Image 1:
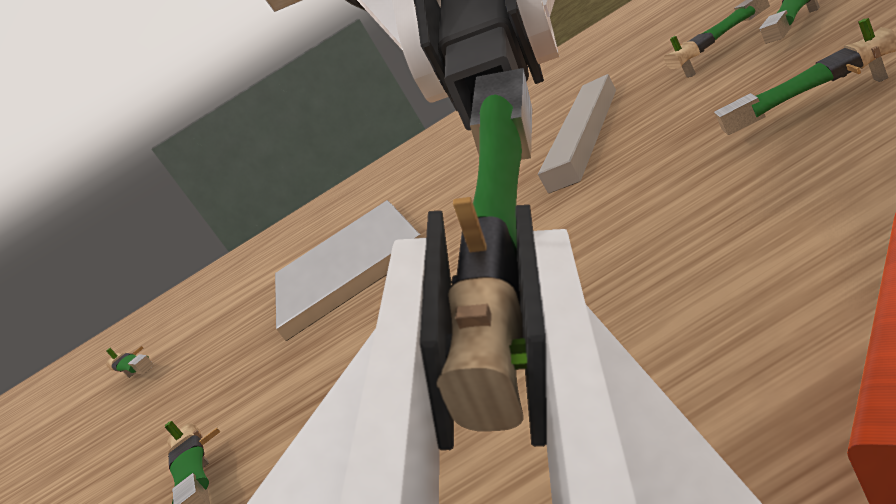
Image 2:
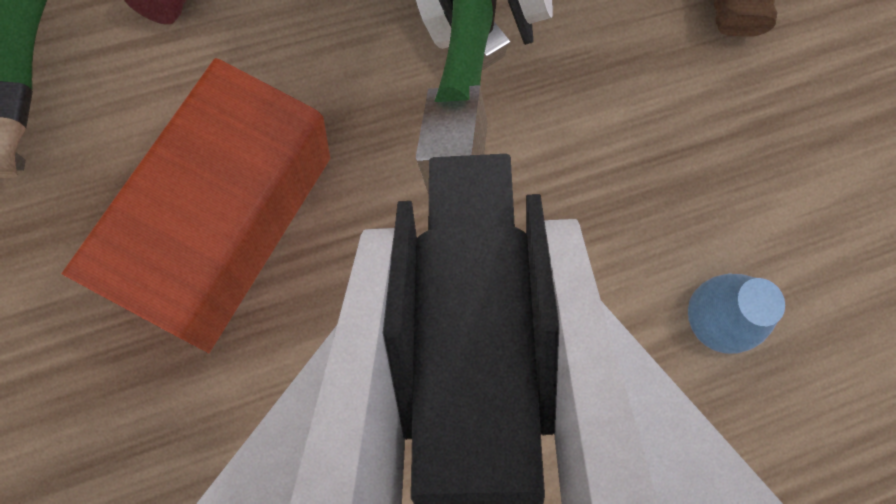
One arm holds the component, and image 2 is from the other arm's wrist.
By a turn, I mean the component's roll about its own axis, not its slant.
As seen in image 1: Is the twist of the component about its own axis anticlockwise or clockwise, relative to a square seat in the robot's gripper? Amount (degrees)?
10° anticlockwise

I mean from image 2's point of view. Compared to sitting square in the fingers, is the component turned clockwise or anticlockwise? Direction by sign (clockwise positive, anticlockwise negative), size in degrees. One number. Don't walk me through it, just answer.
10

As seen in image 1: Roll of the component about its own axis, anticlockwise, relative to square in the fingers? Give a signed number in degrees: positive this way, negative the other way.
10

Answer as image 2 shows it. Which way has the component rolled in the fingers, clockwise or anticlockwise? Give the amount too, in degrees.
10° clockwise
